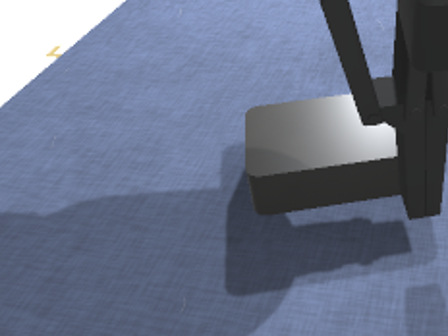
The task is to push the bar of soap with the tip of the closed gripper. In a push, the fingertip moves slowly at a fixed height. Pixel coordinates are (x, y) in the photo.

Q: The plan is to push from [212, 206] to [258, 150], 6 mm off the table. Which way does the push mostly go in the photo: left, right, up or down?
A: up

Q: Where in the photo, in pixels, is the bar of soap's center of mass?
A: [334, 147]

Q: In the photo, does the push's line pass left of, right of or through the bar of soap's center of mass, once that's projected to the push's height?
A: Left of it

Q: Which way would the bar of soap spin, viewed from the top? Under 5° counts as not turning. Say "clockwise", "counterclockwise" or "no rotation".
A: clockwise
